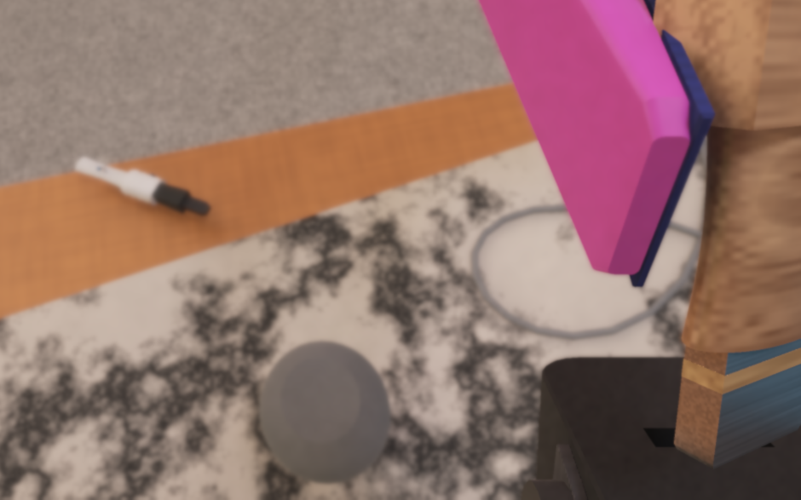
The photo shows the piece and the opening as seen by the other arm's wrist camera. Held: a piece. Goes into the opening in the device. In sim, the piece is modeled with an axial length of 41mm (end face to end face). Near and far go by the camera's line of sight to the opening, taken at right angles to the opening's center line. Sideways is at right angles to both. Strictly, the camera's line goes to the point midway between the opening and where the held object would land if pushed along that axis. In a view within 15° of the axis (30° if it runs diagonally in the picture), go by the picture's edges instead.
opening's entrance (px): (707, 437)
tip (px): (738, 439)
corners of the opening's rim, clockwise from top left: (642, 428), (756, 428), (775, 447), (655, 447)
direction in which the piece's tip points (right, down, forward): [0.00, 0.96, 0.27]
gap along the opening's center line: 7.8 mm
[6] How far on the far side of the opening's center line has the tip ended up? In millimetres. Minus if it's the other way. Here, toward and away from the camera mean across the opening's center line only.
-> -14.6
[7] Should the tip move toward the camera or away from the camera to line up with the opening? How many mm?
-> away, 14.6 mm
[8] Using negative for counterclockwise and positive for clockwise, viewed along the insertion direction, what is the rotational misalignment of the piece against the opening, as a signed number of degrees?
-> -31°
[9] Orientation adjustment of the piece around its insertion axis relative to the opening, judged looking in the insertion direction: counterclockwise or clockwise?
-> clockwise
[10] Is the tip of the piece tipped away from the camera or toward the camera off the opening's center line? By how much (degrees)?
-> away, 1°
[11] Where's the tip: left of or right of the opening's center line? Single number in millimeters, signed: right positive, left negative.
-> +2.5
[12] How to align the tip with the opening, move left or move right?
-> left
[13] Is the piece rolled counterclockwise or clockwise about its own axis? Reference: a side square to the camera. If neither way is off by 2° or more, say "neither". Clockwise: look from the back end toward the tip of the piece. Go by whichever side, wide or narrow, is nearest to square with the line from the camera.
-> clockwise
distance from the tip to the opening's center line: 14.8 mm
